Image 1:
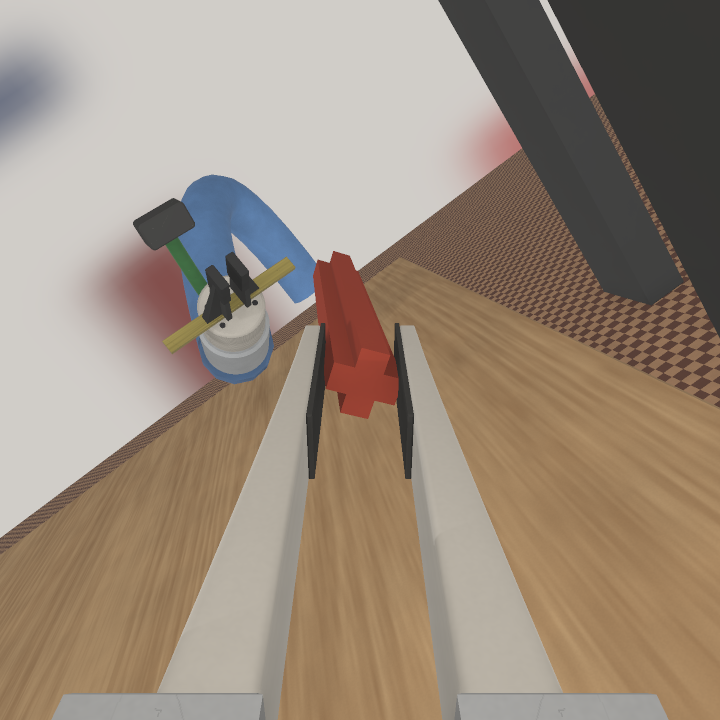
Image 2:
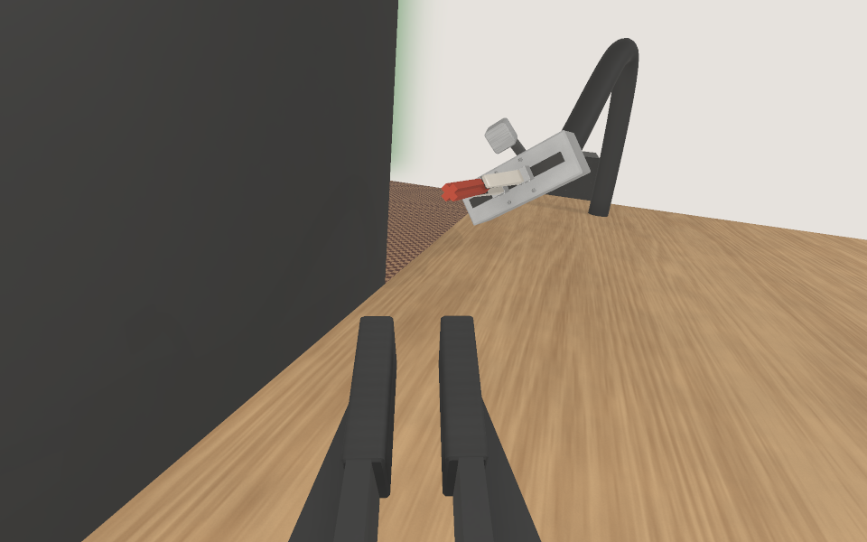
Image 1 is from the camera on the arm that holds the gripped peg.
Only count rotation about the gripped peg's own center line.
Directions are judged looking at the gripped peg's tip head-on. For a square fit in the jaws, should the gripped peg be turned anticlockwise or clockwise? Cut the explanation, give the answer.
clockwise

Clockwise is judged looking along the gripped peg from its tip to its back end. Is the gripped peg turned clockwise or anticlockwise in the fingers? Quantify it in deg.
17.3° anticlockwise

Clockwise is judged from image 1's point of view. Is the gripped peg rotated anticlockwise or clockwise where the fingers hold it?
clockwise
